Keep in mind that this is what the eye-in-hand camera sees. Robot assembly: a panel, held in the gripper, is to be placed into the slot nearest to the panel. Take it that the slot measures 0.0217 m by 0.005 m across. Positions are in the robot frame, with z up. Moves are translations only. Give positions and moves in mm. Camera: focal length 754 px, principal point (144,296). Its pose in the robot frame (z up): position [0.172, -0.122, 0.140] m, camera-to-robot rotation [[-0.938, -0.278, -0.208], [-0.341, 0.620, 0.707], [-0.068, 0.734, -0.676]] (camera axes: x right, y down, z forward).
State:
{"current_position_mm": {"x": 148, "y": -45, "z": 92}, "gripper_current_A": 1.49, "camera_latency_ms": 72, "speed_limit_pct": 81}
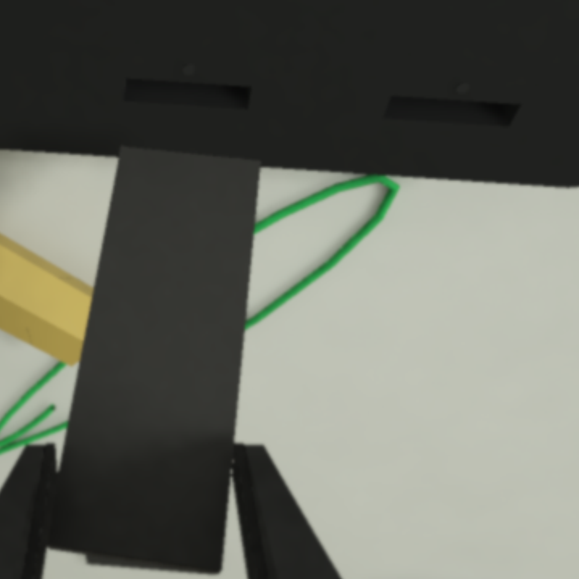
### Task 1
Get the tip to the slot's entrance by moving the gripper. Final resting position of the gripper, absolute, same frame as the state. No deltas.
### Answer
{"x": 148, "y": -42, "z": 70}

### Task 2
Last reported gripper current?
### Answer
1.49 A
